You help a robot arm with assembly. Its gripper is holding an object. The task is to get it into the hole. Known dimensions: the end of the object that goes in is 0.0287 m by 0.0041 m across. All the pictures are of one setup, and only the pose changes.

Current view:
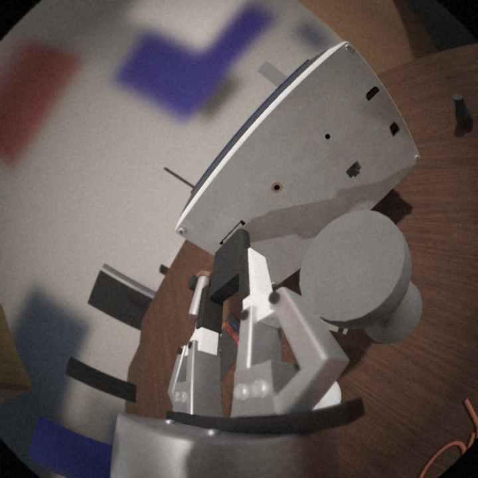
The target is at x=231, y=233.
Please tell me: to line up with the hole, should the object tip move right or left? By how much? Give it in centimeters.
0.00 cm
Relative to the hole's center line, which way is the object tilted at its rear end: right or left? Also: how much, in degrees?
0 degrees
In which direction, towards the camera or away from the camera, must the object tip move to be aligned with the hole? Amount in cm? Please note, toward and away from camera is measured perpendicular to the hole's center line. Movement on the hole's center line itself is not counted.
0.00 cm
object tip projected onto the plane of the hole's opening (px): x=231, y=233
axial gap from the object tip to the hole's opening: 0.54 cm

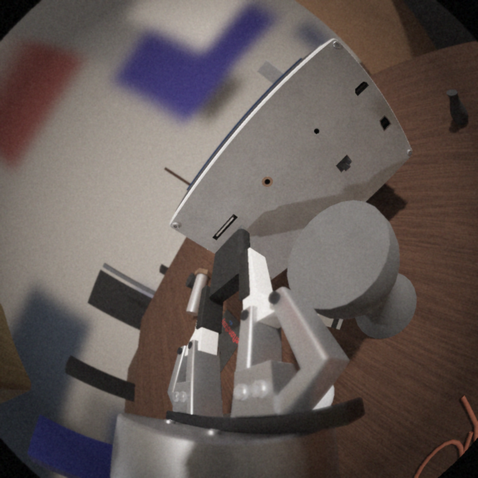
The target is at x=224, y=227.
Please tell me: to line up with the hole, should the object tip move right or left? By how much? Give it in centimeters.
0.64 cm left
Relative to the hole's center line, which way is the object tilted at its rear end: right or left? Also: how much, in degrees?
0 degrees
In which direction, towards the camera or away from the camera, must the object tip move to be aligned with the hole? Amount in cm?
0.15 cm towards
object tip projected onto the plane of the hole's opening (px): x=232, y=229
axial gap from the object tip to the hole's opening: 1.09 cm

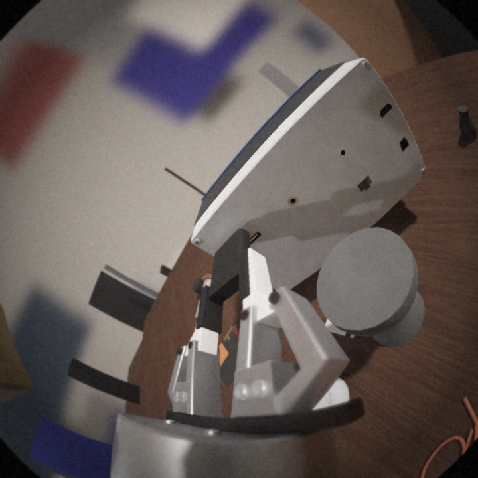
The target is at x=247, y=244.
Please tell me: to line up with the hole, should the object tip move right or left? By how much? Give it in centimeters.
1.24 cm right
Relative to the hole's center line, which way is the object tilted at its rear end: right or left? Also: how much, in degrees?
0 degrees
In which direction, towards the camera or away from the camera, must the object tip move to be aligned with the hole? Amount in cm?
0.92 cm away
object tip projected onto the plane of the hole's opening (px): x=231, y=235
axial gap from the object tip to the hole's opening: 0.37 cm

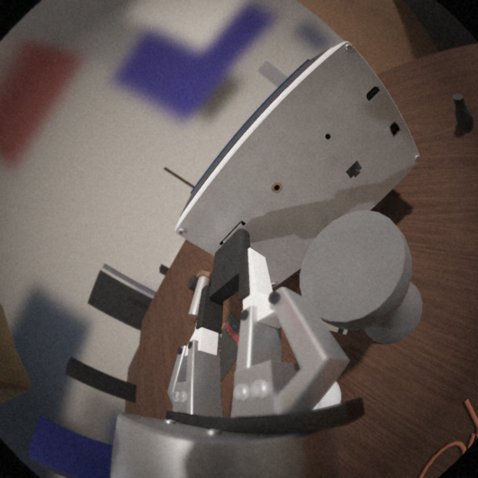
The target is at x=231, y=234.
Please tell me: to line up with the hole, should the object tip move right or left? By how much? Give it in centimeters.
0.00 cm
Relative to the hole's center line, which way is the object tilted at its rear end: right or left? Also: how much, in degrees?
0 degrees
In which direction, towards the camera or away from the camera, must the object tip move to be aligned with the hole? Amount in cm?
0.00 cm
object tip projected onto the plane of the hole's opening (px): x=231, y=234
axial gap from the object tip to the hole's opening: 0.50 cm

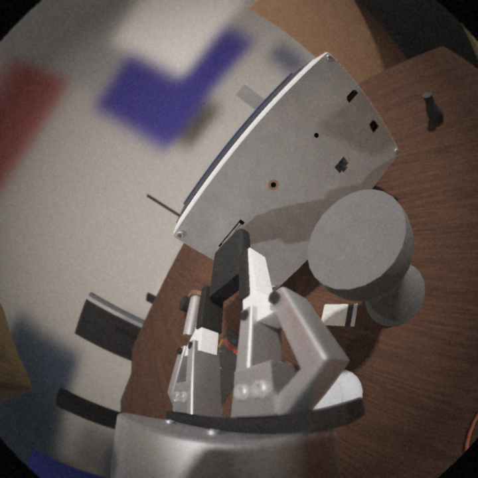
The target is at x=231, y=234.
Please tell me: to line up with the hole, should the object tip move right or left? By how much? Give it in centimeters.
0.00 cm
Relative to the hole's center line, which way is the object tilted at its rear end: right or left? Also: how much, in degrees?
7 degrees left
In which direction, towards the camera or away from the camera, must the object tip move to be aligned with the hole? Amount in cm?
0.00 cm
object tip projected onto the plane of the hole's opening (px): x=231, y=234
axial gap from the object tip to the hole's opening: 0.53 cm

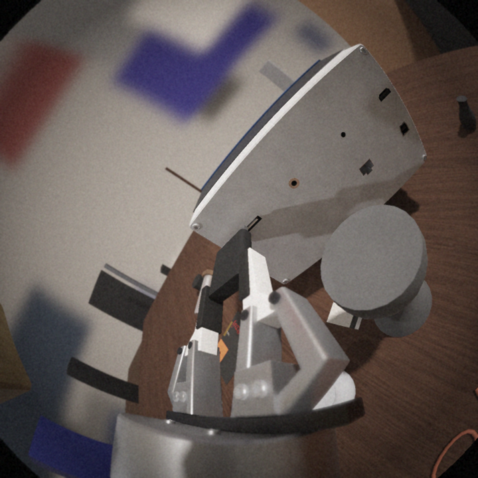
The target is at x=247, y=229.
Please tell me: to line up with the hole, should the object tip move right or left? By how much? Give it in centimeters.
1.07 cm right
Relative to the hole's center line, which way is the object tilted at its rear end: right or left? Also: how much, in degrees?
2 degrees left
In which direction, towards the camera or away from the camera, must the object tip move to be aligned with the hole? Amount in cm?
0.32 cm towards
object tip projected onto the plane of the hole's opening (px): x=234, y=232
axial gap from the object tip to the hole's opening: 0.69 cm

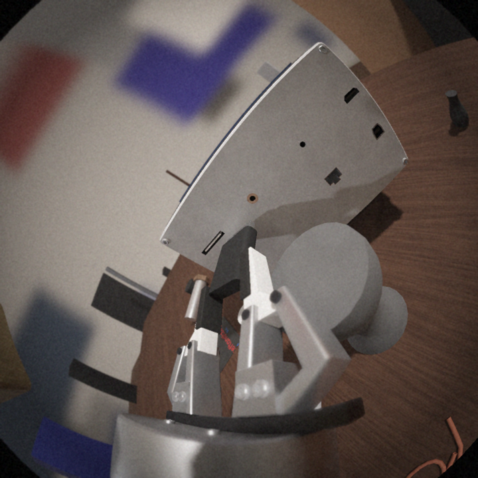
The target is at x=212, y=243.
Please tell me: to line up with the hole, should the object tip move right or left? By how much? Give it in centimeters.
2.06 cm left
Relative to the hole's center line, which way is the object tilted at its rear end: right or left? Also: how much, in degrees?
8 degrees left
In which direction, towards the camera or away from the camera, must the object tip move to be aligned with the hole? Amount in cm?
1.77 cm away
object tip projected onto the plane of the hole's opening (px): x=240, y=228
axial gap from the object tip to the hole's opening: 0.48 cm

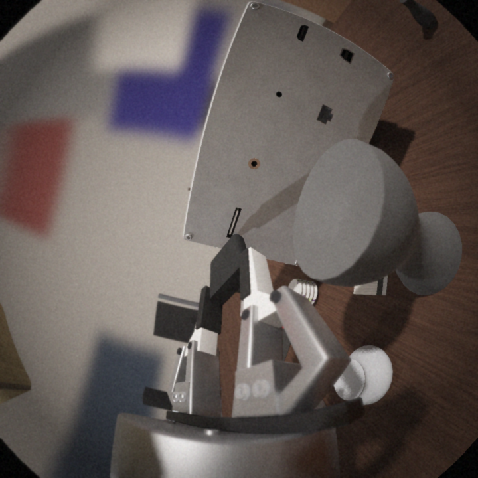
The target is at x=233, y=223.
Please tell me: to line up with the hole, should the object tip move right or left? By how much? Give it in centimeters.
0.45 cm right
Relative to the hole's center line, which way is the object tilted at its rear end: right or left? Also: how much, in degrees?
5 degrees right
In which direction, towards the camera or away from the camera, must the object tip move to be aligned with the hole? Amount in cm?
1.44 cm towards
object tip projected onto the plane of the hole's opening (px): x=227, y=237
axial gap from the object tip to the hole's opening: 1.16 cm
